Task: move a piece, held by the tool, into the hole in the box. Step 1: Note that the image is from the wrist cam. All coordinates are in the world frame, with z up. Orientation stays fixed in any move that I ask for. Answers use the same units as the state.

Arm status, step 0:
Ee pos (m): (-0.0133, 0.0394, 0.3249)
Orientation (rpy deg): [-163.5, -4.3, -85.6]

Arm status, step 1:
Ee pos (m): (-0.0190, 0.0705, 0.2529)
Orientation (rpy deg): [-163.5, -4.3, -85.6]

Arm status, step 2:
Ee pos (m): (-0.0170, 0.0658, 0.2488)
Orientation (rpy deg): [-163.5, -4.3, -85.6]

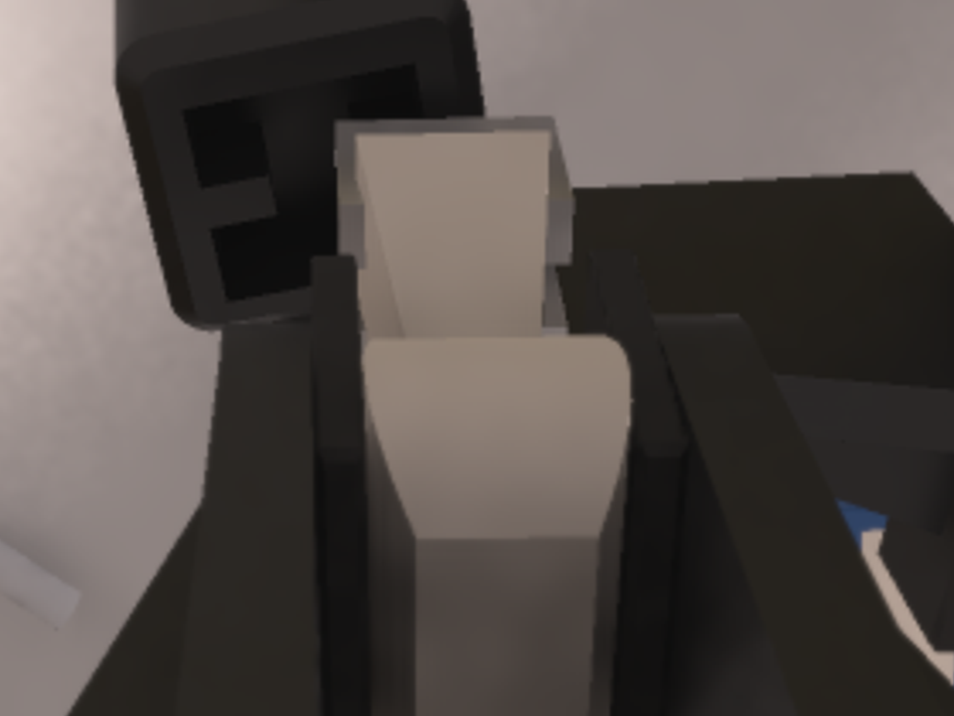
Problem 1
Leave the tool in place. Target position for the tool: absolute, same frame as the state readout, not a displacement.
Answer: (-0.0170, 0.0658, 0.2488)
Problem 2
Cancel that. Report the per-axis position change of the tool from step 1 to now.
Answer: (0.0020, -0.0047, -0.0041)
